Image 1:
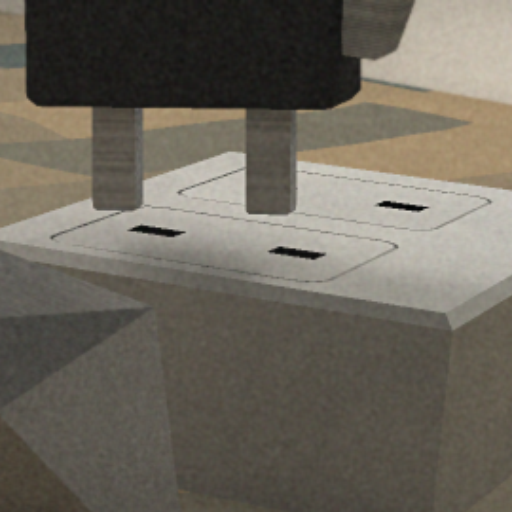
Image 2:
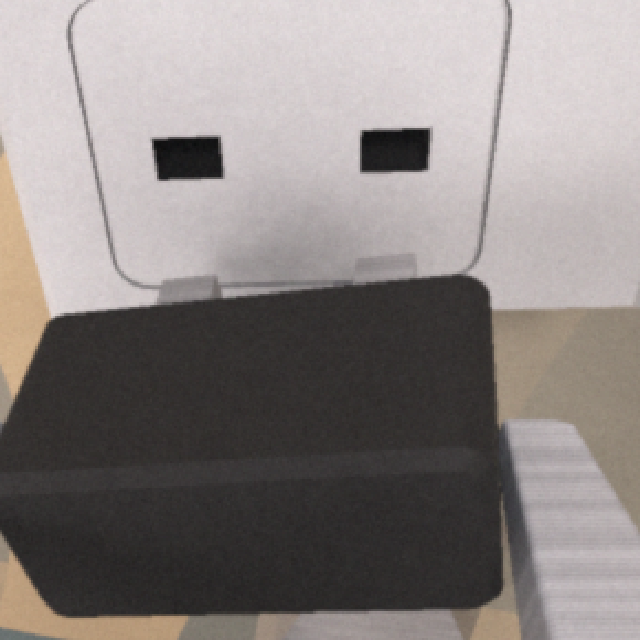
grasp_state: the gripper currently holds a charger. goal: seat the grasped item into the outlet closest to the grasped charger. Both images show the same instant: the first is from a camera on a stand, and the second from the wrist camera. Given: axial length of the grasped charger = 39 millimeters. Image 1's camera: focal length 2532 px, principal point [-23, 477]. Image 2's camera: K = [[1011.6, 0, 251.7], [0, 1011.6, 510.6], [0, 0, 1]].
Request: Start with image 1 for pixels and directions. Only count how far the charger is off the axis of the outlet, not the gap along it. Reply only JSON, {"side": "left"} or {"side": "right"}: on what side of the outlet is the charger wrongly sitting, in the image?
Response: {"side": "left"}

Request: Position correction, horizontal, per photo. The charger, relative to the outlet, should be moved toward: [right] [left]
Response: Right

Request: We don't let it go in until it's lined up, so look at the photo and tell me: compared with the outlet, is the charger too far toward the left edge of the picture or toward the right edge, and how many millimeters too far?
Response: Toward the left edge, 5 mm

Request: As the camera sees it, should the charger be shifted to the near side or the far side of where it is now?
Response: the far side

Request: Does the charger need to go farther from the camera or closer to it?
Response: Farther from the camera, by 10 mm.

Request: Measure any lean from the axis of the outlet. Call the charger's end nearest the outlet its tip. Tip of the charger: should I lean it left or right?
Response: Left.

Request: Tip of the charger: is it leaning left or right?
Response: Right.

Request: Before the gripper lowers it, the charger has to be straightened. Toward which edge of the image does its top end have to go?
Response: Right

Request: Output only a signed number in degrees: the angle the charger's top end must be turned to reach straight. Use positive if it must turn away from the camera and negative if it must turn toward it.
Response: -4

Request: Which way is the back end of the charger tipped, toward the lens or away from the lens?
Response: Away from the lens

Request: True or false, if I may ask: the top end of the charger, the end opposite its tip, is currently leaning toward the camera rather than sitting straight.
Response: False
